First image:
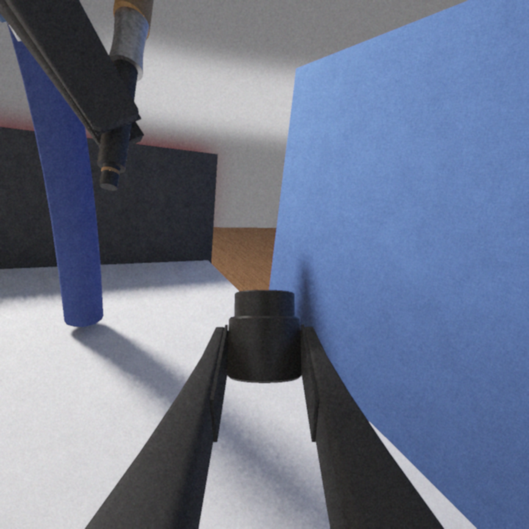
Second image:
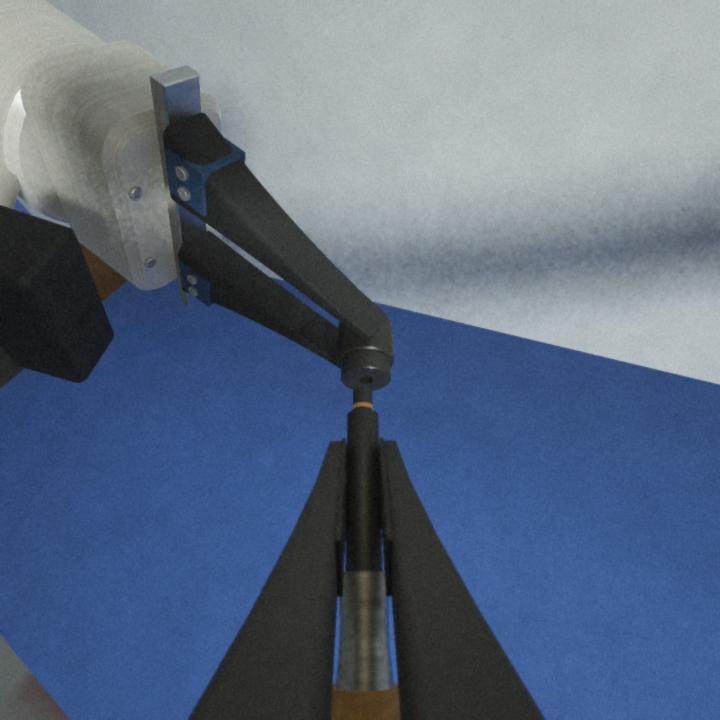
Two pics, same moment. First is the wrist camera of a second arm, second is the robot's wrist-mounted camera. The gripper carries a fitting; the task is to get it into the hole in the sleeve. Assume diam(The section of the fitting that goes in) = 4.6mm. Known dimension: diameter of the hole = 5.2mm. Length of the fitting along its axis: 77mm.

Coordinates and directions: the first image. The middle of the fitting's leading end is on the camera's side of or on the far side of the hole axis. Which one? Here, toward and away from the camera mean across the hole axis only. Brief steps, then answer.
The first image: leading end at [108, 187], hole at [264, 293]
The second image: leading end at [362, 390], hole at [365, 380]
Let g be the gap along the axis, d the offset away from the first image's camera, and s the offset to the right in the first image
s ≈ -44.9 mm
In the first image it looks 29.0 mm out along the axis: 0.99 g - 0.1 d - 0.03 s = 29.0
In the second image it looks -0.8 mm across the axis (right is positive): 1.0 d - 0.04 s = -0.8
Solving: g = 27.7 mm, d = -2.6 mm
=> camera's side

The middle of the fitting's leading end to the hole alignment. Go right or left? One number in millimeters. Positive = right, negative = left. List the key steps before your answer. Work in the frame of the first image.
Leading end at [108, 187], hole at [264, 293]
Gap along the axis ≈ 27.7 mm
Pushed straight in, it lands at [97, 287]
Its miss has a component of 165.6 px left
Scale that way ≈ 3.69 px/mm
Offset = 165.6 / 3.69 = 44.9 mm
=> 44.9

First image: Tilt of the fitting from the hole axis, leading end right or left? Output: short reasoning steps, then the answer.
Leading end at [108, 187]
50 mm back along its center line: [130, 36]
If it were straight, that would be at [124, 35]
The difference has a component of 5.5 px right
At about 3.58 px/mm, that's 5.5 / 3.58 = 1.5 mm
Its tail end leans asin(1.5 / 50) = 2° that way, so its leading end points left
=> left

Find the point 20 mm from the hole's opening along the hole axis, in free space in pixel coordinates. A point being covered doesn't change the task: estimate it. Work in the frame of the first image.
[264, 229]

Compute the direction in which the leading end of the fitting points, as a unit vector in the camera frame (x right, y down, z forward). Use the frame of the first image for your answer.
[-0.03, 0.98, -0.20]

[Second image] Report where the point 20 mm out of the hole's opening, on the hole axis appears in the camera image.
[366, 432]

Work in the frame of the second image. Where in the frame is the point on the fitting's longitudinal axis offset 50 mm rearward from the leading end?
[364, 649]

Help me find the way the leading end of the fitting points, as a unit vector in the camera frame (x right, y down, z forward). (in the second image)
[0.00, -0.87, 0.50]

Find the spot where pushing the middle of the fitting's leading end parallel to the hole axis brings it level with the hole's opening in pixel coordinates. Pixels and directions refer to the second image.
[361, 299]

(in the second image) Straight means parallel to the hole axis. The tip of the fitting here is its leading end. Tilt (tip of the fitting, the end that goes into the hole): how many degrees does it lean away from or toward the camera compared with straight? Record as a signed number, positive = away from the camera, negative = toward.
-2°

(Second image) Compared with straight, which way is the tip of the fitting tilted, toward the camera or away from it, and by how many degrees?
Toward the camera, 2°

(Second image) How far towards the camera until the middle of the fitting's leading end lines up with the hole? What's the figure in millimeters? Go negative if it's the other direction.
-44.9

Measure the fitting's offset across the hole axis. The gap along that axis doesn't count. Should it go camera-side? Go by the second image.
No.
